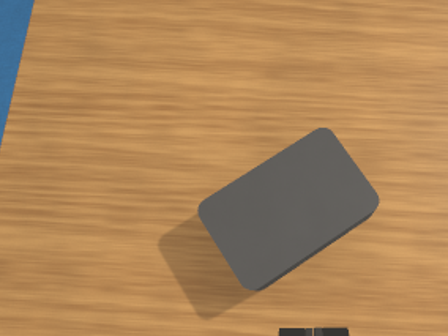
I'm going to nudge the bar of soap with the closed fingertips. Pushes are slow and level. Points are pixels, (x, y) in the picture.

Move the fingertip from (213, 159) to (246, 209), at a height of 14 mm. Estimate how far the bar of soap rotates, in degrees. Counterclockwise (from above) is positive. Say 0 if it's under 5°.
24
